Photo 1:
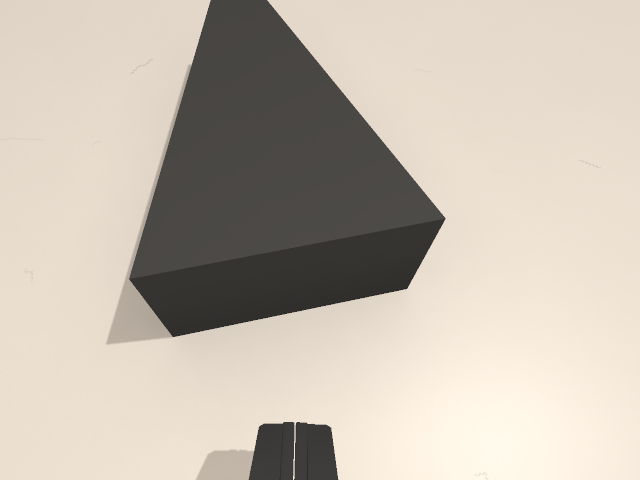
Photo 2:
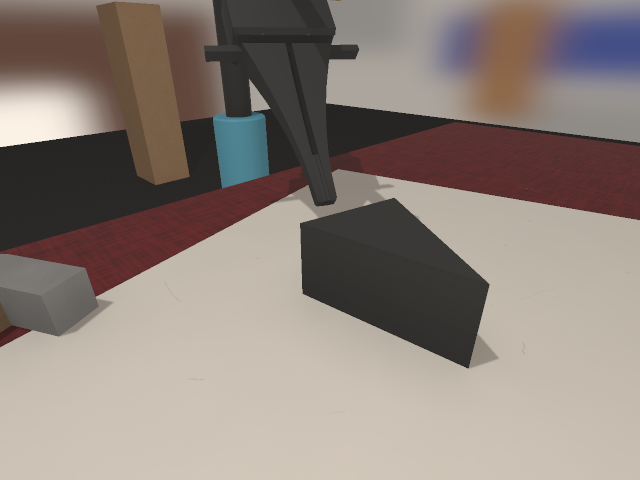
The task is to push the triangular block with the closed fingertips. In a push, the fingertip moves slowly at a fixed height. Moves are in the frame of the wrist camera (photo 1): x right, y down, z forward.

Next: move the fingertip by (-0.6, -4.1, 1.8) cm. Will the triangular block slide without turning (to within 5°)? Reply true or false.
true

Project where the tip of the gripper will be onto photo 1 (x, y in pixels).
(272, 226)
